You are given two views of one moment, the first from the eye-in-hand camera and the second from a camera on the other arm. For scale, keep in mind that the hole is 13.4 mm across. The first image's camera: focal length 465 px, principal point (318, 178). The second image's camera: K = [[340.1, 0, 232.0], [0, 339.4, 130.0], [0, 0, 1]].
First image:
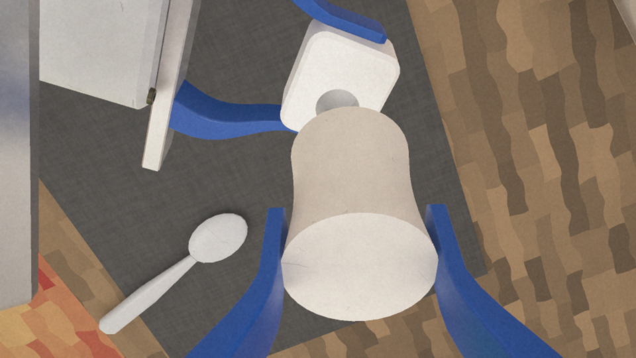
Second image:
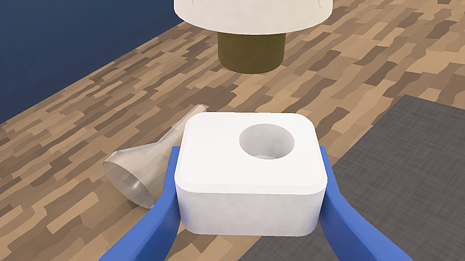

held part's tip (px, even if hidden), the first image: (347, 134)
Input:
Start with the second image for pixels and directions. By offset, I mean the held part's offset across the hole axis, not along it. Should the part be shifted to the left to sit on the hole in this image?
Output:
No
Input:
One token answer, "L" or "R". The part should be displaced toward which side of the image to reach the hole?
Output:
R
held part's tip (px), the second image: (250, 59)
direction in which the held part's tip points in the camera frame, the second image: [0.00, 0.78, 0.62]
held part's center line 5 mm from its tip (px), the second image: (251, 35)
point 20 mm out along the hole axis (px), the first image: (339, 145)
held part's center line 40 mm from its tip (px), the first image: (356, 243)
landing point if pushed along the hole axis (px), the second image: (248, 138)
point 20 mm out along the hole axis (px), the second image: (272, 65)
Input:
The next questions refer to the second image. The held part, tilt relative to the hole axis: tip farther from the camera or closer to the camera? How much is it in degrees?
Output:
0°
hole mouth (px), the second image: (266, 140)
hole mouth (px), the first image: (337, 109)
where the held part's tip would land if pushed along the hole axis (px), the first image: (344, 97)
